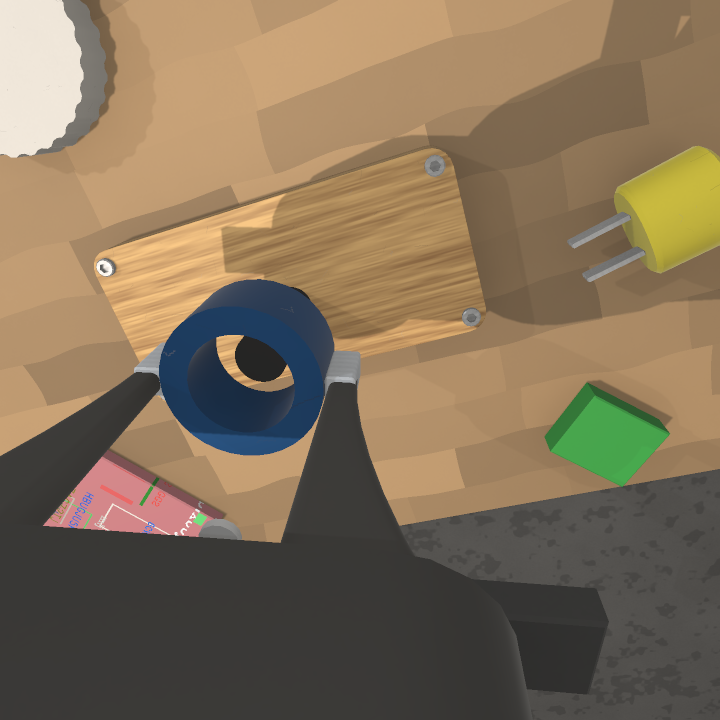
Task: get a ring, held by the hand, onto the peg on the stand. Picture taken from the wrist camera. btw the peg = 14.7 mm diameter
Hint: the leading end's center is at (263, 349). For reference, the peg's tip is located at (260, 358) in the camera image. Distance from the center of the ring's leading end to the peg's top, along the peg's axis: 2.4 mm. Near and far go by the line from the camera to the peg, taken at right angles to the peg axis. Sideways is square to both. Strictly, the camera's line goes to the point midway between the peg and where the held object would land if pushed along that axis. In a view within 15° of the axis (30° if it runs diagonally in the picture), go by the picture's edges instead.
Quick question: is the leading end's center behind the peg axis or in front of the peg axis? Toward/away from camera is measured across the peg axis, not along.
In front

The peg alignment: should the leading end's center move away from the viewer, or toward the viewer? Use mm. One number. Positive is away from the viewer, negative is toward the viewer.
4

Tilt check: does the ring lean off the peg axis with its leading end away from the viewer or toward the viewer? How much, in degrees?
Away, 0.1°

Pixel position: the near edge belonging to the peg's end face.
(272, 338)

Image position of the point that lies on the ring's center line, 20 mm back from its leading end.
(242, 382)

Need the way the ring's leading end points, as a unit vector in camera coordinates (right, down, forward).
[0.08, -0.41, 0.91]

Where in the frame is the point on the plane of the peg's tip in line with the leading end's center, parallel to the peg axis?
(265, 345)

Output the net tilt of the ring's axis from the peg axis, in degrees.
0.1°
